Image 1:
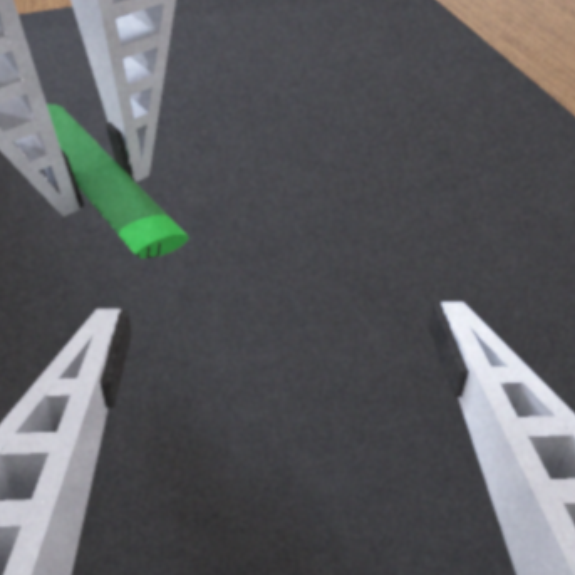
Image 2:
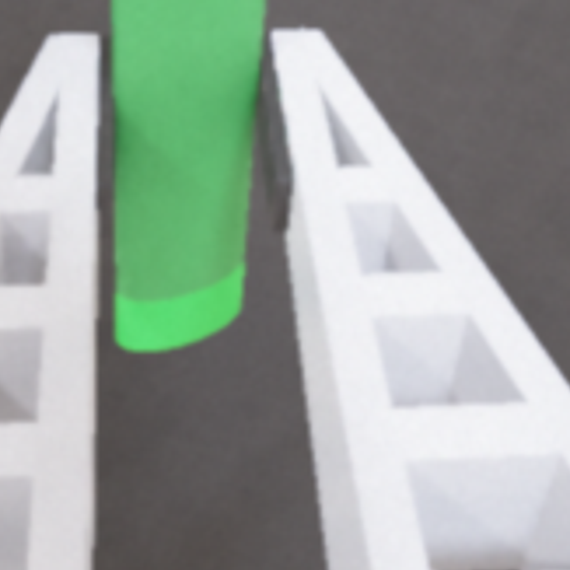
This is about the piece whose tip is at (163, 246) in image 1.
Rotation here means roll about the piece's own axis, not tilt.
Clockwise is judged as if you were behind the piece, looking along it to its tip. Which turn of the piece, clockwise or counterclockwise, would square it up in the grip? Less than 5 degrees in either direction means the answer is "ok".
clockwise
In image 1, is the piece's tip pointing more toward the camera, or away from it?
toward
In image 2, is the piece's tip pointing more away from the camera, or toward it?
away
